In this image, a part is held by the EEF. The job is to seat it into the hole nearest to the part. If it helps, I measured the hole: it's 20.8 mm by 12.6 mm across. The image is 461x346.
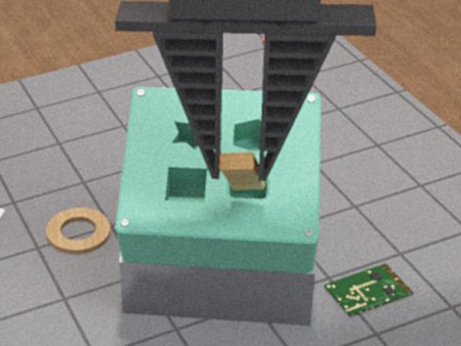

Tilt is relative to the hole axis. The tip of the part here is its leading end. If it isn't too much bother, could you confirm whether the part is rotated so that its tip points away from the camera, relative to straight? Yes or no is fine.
Yes
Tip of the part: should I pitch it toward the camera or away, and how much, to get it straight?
Toward, 14°
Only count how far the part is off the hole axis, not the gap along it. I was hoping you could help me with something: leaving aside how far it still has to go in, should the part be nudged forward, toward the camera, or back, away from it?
back
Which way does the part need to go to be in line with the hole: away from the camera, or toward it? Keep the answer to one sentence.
It needs to go away from the camera.
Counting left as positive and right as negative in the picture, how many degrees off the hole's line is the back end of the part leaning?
10°
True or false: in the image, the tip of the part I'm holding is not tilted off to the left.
True
